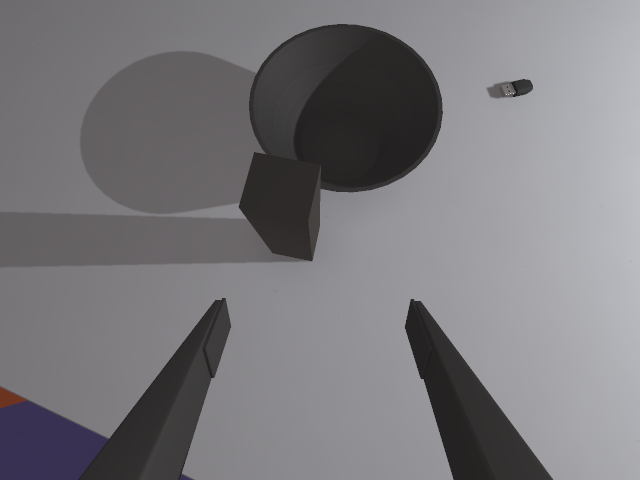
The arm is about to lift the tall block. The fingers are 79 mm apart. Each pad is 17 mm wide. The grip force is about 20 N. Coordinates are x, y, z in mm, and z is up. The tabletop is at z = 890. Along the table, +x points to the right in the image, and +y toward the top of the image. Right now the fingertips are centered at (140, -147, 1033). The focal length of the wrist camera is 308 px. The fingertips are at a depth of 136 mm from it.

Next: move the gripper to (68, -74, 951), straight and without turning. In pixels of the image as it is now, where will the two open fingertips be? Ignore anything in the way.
(170, 214) and (275, 215)

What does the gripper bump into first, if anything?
The tall block
